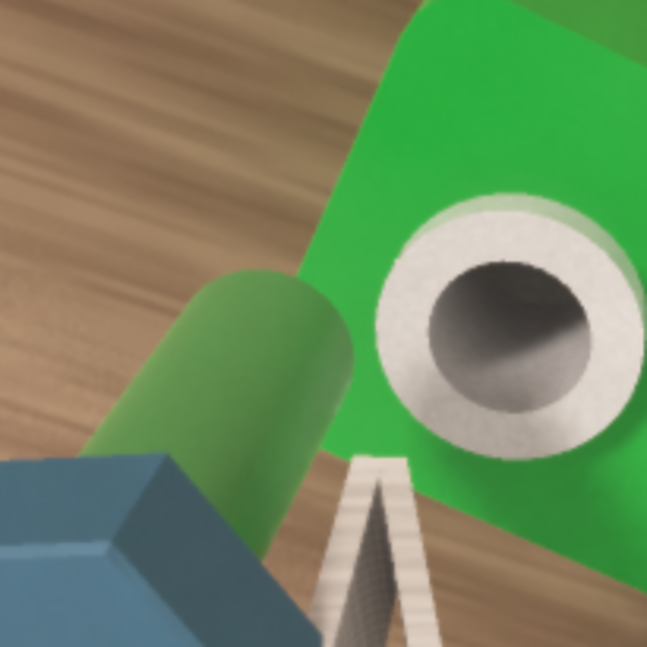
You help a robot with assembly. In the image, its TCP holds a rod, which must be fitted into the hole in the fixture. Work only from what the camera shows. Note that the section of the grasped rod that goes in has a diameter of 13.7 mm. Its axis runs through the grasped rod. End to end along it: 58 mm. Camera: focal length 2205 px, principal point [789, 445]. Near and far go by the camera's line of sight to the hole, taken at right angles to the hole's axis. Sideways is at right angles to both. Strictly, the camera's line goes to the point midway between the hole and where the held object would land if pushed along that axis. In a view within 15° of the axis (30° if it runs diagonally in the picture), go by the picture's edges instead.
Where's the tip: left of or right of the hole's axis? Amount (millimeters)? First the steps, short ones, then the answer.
Tip at [267, 349], hole at [510, 338]
Gap along the axis ≈ 24.6 mm
Pushed straight in, it lands at [332, 241]
Its miss has a component of 201.3 px left
Scale that way ≈ 11.48 px/mm
Offset = 201.3 / 11.48 = 17.5 mm
So: Left, 17.5 mm

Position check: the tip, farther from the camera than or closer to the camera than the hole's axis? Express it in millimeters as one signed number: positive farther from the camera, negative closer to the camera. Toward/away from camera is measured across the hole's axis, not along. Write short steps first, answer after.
Tip at [267, 349], hole at [510, 338]
Gap along the axis ≈ 24.6 mm
Pushed straight in, it lands at [332, 241]
Its miss has a component of 12.1 px closer to the camera
Scale that way ≈ 10.38 px/mm
Offset = 12.1 / 10.38 = 1.2 mm
So: -1.2

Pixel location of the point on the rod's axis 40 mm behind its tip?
[116, 599]

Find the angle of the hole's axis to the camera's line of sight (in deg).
24°

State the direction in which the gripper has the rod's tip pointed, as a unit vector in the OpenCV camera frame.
[0.02, -0.42, 0.91]

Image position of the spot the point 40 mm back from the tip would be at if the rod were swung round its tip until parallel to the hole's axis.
[116, 599]
